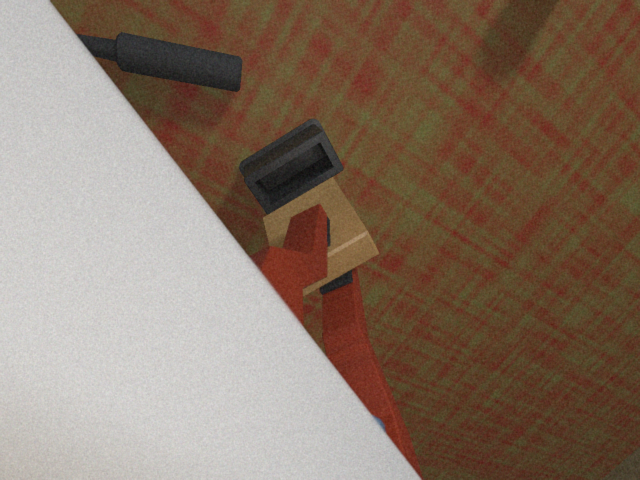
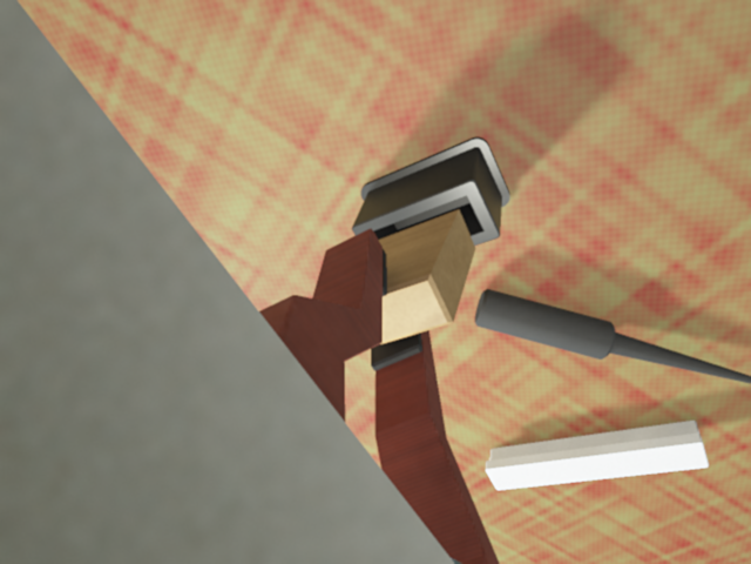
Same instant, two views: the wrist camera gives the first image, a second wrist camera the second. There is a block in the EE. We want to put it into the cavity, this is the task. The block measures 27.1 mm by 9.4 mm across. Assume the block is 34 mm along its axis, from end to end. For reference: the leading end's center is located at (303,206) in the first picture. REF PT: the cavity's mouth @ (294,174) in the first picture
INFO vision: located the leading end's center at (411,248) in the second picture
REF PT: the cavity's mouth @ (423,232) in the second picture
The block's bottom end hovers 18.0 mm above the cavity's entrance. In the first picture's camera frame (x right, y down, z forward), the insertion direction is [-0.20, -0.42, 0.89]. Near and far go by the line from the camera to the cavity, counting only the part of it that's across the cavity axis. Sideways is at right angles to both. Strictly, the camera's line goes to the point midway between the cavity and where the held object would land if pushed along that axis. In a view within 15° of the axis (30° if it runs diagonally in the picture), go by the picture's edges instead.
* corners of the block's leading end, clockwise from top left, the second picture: (355,251), (457,212), (471,245), (370,281)
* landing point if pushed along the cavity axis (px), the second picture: (422,209)
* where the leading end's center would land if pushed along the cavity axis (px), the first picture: (297,191)
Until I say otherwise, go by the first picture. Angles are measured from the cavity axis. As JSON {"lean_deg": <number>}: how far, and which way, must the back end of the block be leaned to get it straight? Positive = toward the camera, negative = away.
{"lean_deg": 11}
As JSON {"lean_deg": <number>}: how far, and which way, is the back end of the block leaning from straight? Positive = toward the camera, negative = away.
{"lean_deg": -11}
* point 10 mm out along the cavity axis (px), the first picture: (298,181)
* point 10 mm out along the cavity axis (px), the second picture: (418,253)
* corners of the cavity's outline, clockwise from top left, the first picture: (254,182), (320,142), (333,167), (270,205)
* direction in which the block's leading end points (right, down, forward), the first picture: [-0.26, -0.57, 0.78]
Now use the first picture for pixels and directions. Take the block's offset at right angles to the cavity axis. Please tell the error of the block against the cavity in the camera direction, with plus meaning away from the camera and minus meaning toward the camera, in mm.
+6.4 mm
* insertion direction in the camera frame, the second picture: [0.20, -0.60, 0.78]
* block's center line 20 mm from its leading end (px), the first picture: (317,239)
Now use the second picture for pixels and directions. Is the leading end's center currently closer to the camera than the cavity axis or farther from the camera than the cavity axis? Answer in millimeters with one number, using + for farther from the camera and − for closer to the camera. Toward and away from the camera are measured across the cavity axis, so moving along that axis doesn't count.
-6.4
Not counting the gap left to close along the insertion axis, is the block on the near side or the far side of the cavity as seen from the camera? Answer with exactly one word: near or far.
near
